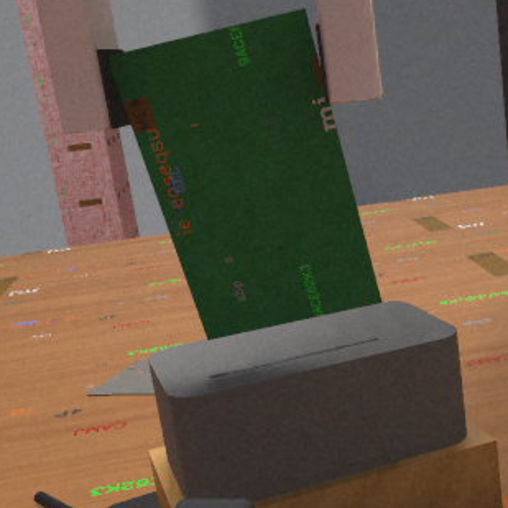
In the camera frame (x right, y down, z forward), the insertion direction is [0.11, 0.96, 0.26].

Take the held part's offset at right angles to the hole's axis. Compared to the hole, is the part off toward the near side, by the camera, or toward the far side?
Toward the near side, 6.6 mm.
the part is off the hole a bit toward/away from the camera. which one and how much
toward, 6.6 mm
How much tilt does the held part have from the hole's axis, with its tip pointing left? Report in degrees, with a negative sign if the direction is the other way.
-8
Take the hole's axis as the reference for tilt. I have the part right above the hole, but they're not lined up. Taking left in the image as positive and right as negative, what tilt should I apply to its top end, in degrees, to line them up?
-8°
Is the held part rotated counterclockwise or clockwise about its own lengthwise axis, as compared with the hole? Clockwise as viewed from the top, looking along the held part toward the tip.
Clockwise
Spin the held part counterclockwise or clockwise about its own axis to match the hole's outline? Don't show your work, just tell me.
Counterclockwise
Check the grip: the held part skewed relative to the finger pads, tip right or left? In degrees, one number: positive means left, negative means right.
-7
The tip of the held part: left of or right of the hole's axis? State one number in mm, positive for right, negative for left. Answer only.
1.3
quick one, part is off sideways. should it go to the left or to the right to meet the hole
to the left
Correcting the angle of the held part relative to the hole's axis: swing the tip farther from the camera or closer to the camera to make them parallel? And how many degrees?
8° closer
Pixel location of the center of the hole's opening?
x=295, y=357
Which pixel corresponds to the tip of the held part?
x=294, y=321
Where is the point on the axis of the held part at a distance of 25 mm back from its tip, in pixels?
x=270, y=245
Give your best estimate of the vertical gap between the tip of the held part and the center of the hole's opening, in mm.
13.4
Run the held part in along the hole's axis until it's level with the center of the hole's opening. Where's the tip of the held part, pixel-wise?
x=300, y=363
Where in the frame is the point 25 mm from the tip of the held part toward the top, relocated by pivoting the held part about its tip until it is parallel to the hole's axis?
x=282, y=239
